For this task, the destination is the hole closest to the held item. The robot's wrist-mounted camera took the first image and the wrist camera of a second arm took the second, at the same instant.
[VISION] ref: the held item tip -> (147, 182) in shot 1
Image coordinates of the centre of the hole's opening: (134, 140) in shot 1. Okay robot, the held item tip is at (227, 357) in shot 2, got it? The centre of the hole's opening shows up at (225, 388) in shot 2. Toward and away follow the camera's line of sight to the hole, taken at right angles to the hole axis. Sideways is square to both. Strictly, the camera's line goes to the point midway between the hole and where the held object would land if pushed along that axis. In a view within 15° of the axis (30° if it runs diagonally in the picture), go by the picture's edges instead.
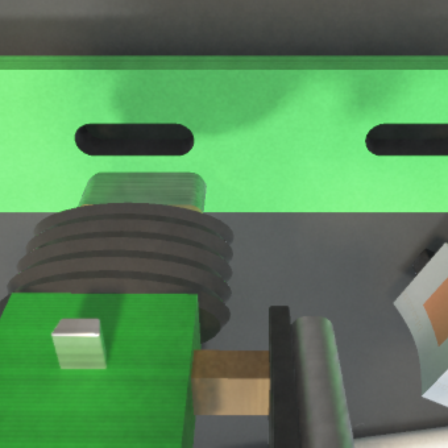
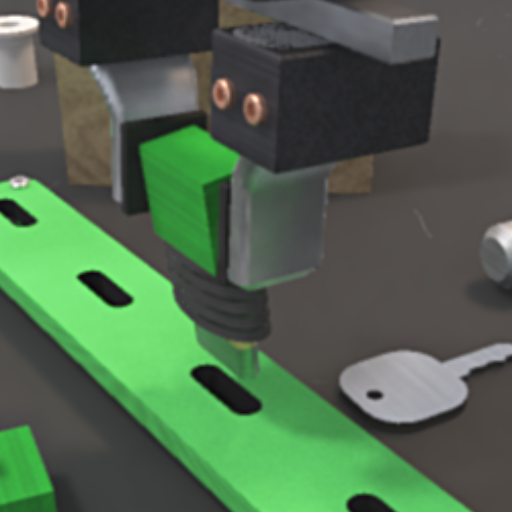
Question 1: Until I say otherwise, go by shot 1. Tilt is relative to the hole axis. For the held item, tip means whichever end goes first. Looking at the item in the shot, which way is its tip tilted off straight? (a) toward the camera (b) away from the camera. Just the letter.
a

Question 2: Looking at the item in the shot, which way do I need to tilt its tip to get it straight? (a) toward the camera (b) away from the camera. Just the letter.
b

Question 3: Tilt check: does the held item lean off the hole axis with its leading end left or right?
Left

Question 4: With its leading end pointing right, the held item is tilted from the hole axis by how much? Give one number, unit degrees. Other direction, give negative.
-2
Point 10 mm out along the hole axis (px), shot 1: (122, 170)
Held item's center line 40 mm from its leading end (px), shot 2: (201, 181)
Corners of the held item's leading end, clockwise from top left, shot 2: (194, 341), (212, 333), (262, 373), (244, 382)
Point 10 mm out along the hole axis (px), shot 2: (223, 349)
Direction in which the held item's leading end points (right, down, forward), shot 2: [0.09, 0.82, 0.56]
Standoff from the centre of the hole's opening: 10.9 mm
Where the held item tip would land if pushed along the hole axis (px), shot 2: (229, 401)
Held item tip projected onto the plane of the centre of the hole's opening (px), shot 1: (158, 148)
